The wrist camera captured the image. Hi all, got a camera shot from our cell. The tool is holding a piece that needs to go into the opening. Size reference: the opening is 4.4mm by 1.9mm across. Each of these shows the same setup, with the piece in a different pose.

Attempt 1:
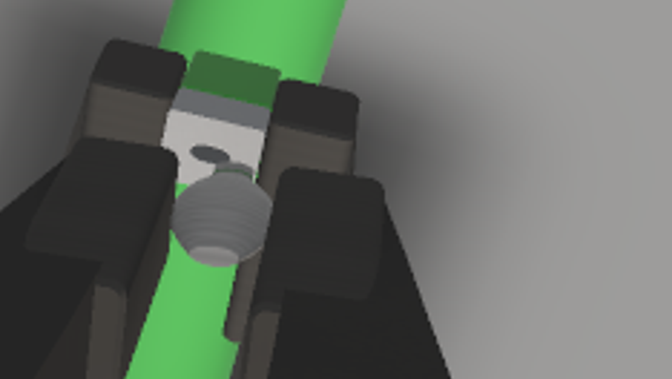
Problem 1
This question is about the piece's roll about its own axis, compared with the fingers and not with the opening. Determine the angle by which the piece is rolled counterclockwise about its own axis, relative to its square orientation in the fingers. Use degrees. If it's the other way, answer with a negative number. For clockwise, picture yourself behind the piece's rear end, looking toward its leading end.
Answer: 0.2
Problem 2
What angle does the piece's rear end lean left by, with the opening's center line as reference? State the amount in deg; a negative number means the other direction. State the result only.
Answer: -0.4
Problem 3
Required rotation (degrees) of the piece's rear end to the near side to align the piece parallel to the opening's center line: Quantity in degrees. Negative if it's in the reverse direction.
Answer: -10.4
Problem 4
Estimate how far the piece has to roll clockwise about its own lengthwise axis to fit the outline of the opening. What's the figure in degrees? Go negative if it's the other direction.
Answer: 5.3

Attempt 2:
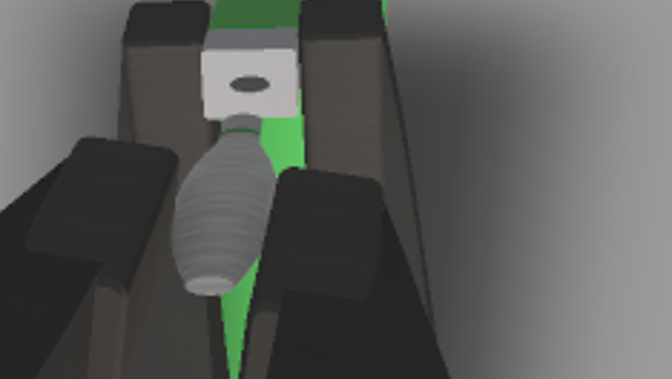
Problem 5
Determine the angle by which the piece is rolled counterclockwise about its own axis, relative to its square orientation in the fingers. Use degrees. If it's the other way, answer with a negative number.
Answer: 9.5
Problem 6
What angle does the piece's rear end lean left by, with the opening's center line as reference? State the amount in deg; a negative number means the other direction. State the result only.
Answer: 0.2
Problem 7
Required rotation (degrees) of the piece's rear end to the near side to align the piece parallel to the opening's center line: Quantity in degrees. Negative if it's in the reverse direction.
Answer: -0.4
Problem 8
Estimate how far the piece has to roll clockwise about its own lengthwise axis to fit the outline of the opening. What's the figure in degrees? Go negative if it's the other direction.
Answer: 0.0
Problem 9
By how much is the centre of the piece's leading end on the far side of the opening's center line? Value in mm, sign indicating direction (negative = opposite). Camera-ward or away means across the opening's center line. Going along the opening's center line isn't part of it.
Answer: 0.0

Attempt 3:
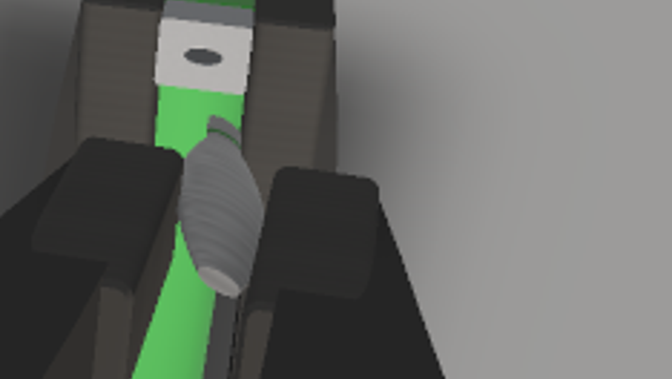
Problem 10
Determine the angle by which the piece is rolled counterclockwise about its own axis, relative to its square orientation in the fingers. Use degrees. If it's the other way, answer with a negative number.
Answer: -27.7
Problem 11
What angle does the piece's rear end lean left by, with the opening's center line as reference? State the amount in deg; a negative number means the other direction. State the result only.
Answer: -1.2
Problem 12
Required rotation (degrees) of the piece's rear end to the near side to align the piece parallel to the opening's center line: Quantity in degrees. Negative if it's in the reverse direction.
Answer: -1.6
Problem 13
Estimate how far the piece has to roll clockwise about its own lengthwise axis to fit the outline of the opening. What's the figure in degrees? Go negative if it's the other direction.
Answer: -27.8
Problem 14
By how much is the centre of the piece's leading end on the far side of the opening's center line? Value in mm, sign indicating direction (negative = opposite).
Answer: 1.7

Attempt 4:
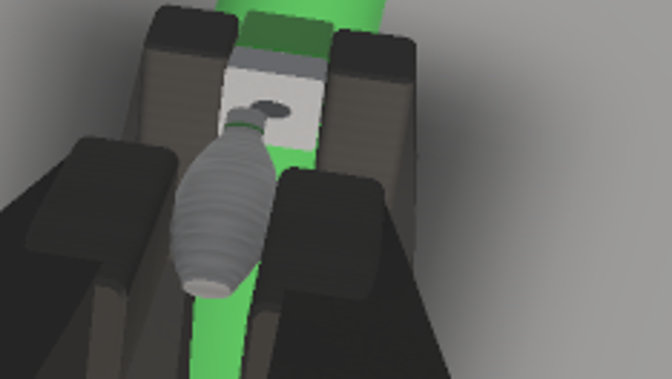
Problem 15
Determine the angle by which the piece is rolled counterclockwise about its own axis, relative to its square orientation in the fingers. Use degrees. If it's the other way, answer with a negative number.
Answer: 0.0
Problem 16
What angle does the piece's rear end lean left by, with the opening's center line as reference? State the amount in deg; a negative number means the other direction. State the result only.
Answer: -1.3
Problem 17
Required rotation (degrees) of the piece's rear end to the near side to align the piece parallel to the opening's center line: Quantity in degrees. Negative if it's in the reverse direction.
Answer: 2.2
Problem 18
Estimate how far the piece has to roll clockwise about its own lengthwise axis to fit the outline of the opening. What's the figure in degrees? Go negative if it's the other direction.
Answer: 0.0

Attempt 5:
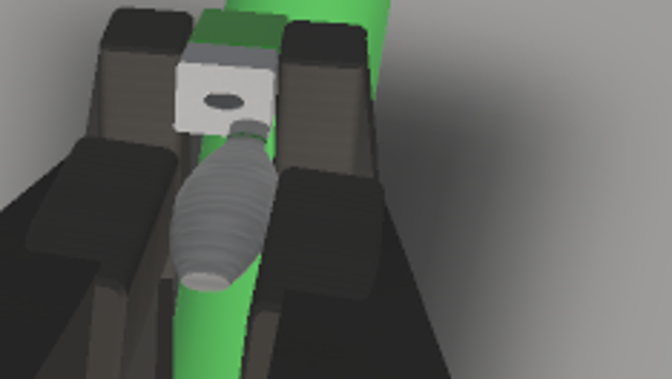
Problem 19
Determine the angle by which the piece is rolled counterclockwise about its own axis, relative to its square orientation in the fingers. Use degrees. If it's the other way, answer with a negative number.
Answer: 3.4
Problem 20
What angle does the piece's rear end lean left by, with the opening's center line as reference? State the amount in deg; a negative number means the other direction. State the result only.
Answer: 0.0
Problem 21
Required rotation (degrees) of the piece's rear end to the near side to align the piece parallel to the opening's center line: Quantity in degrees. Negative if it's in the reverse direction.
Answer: 0.0
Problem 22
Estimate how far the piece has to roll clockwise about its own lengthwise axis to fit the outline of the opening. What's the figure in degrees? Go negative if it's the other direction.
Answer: -0.2
